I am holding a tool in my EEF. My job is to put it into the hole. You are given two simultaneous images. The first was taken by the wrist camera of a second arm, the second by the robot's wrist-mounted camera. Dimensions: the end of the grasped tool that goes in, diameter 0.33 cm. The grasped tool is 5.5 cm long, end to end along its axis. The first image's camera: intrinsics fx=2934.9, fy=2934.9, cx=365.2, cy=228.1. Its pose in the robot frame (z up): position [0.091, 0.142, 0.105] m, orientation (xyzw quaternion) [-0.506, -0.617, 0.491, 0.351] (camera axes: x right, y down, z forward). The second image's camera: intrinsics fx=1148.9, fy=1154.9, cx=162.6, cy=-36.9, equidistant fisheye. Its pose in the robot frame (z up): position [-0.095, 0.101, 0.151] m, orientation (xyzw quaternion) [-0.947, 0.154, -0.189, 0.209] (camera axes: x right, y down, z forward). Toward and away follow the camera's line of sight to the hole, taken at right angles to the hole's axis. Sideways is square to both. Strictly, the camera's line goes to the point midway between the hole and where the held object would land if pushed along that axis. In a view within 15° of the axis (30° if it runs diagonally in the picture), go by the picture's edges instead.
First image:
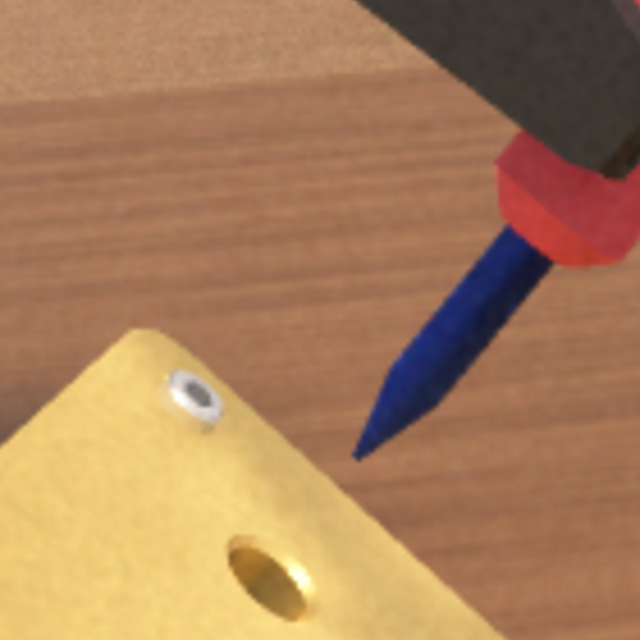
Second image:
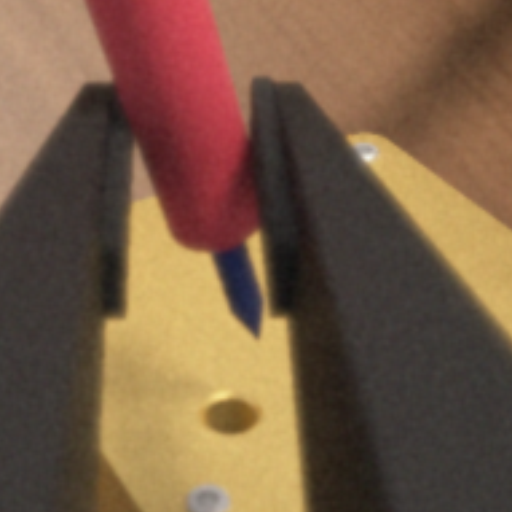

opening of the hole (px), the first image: (272, 577)
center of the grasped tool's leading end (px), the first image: (355, 458)
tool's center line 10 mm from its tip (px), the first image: (473, 314)
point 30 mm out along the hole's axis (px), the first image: (624, 204)
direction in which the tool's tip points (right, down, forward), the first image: [-0.63, 0.77, 0.11]
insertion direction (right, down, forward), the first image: [-0.61, 0.69, 0.39]
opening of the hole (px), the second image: (230, 412)
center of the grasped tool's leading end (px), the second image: (257, 337)
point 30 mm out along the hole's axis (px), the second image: (233, 156)
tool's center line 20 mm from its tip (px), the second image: (209, 189)
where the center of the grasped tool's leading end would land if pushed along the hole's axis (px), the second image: (255, 412)
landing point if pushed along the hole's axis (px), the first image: (244, 577)
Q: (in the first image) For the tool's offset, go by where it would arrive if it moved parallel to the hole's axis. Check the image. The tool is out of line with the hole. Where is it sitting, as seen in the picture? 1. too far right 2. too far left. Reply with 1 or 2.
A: 2
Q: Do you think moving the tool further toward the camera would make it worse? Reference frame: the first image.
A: Yes
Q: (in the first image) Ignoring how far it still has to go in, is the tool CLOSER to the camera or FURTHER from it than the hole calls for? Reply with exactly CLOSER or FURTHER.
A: CLOSER
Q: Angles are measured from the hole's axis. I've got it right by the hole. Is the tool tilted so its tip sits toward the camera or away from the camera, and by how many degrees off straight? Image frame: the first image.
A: Tip toward the camera, 16.6°
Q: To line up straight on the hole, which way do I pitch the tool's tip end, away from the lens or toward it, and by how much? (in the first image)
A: Away from the lens, 16.6°
